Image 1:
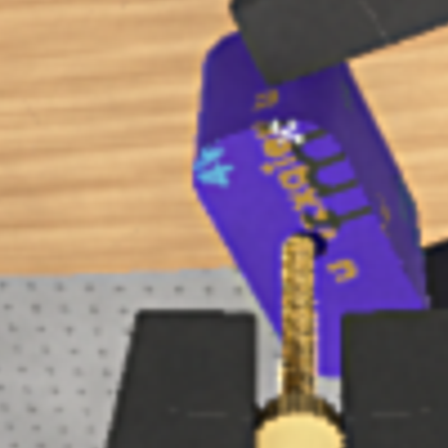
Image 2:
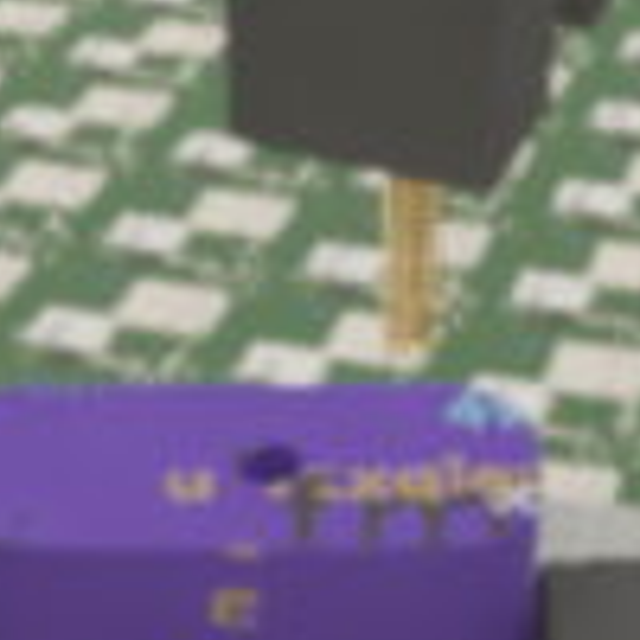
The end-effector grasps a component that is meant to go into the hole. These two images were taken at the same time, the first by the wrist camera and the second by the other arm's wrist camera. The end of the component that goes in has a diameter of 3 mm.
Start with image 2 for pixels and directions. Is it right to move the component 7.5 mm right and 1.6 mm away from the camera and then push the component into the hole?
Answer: Not yet. That move goes the wrong way. Move the component 7.5 mm left and 1.6 mm away from the camera. Then slide it straight in.
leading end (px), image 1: (298,246)
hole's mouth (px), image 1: (308,244)
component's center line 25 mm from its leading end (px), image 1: (298,431)
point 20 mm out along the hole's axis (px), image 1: (309,376)
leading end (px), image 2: (409,341)
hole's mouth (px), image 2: (269,464)
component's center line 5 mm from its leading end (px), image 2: (411,265)
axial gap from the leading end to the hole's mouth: 10.0 mm
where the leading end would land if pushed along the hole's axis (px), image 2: (403,484)
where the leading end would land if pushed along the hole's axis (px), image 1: (298,184)
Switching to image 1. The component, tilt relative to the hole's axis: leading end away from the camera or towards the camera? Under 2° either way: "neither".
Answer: neither
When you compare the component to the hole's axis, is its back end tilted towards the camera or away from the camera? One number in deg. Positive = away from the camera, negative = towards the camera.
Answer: 0
